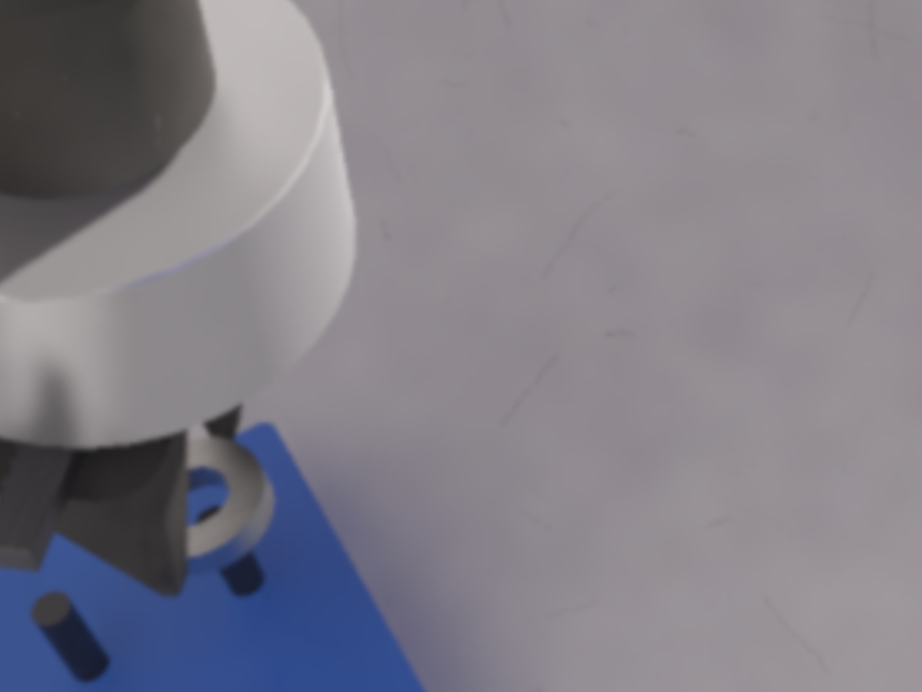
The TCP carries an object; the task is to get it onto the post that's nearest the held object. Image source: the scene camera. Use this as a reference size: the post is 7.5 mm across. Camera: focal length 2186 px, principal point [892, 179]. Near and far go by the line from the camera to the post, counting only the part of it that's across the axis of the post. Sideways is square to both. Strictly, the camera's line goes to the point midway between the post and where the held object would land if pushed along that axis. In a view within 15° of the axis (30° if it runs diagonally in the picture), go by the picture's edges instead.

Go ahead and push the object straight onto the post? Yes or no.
Yes. It's lined up and straight, so slide it straight on.
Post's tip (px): [213, 521]
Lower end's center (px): [203, 516]
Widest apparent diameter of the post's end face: 41 px
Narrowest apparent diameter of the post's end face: 30 px
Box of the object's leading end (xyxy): [132, 457, 274, 577]
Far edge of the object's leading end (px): [177, 469]
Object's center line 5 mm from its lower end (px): [195, 501]
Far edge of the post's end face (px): [206, 508]
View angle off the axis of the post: 39°
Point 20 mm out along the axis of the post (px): [180, 463]
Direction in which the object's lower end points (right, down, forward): [0.07, 0.67, 0.74]
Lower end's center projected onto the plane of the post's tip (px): [206, 521]
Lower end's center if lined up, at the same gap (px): [210, 516]
